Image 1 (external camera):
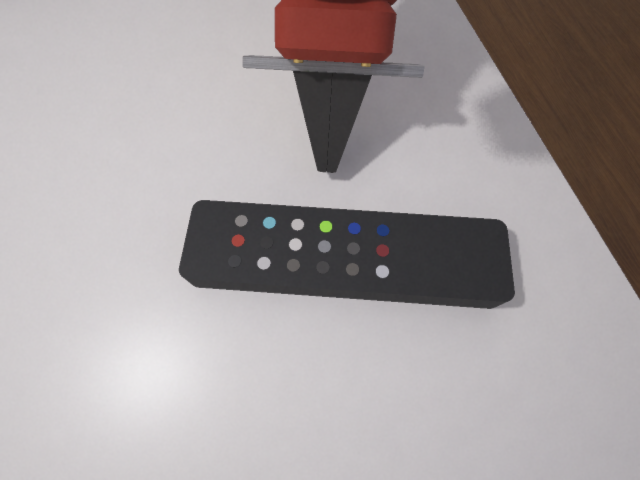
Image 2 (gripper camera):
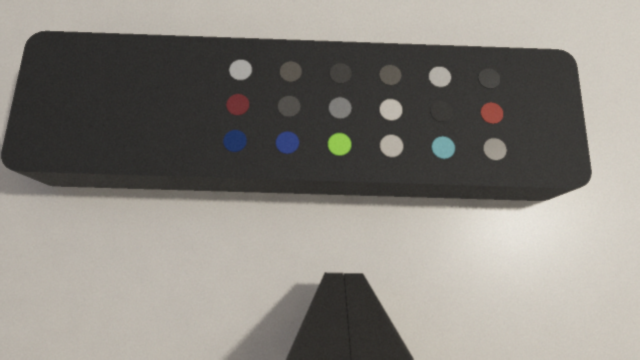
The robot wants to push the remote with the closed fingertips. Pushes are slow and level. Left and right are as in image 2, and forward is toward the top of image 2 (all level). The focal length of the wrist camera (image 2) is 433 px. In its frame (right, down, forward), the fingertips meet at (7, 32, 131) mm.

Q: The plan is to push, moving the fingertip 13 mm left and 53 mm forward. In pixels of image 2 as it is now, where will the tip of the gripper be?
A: (302, 119)

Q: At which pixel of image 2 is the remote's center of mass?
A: (302, 118)

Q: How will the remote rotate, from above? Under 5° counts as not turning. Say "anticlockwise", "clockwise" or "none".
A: none

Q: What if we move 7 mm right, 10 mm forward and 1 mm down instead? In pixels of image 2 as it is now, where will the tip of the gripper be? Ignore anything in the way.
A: (364, 253)

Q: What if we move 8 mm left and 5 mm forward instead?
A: (314, 267)

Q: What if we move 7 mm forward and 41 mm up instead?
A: (356, 246)
